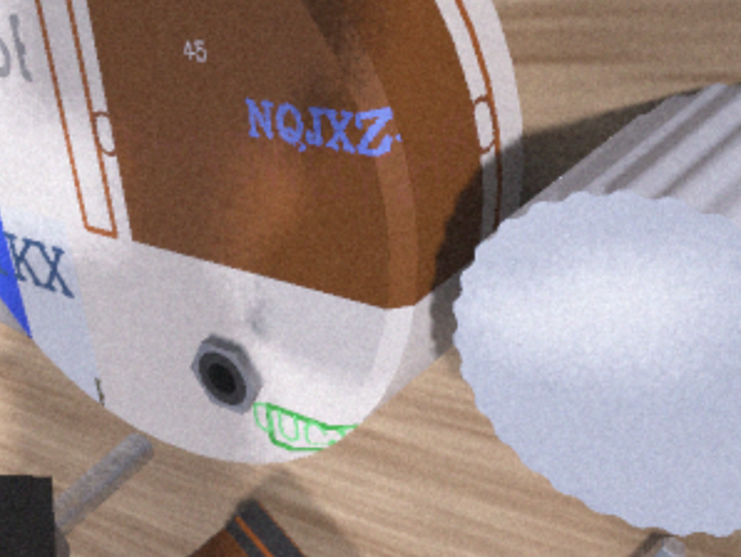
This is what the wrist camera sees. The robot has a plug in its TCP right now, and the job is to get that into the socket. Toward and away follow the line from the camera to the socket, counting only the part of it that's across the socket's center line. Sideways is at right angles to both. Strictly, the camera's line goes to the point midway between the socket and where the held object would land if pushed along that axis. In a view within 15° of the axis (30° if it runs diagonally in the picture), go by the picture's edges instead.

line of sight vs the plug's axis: 58°
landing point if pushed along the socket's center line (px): [226, 382]
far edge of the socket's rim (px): [213, 385]
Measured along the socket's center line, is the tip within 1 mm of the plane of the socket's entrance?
no
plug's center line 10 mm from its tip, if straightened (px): [84, 488]
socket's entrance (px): [222, 378]
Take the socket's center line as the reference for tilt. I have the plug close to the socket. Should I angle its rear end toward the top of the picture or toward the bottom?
Top
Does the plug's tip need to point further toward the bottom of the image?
Yes
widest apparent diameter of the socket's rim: 36 px
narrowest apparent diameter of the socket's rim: 21 px
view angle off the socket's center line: 54°
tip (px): [143, 444]
